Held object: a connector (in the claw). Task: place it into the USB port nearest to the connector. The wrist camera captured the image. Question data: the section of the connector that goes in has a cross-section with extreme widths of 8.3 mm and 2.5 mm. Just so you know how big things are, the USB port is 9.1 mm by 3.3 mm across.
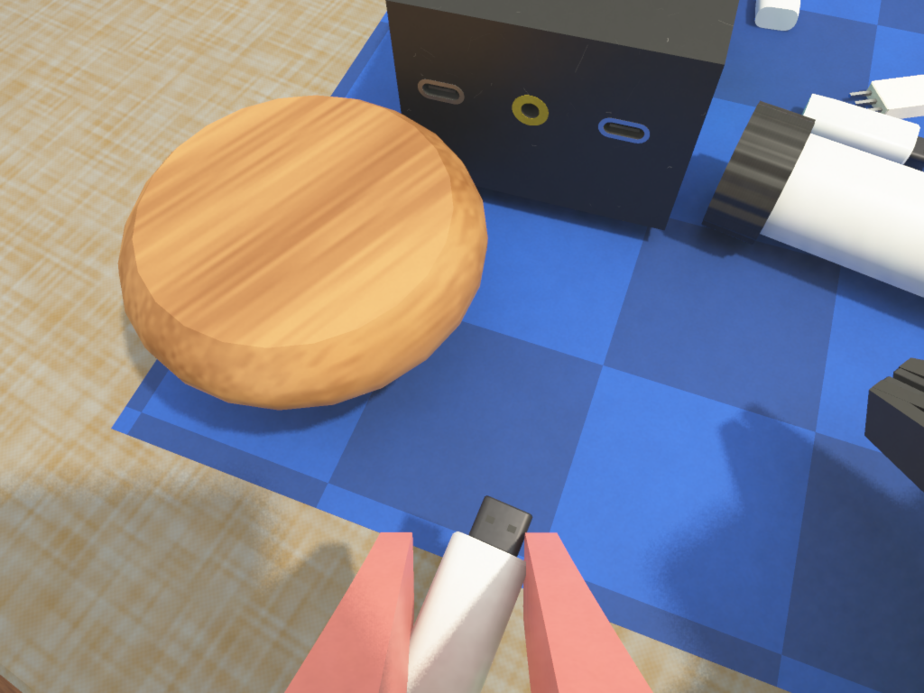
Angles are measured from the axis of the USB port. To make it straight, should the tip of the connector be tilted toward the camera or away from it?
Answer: The tip should be tilted 10° away from the camera.
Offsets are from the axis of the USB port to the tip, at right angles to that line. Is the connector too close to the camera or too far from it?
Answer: Too close
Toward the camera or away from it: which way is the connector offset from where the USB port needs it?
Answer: Toward
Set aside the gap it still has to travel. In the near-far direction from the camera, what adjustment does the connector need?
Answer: Move it farther from the camera.
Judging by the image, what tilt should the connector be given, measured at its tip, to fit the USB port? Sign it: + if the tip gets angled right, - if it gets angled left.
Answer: -5°
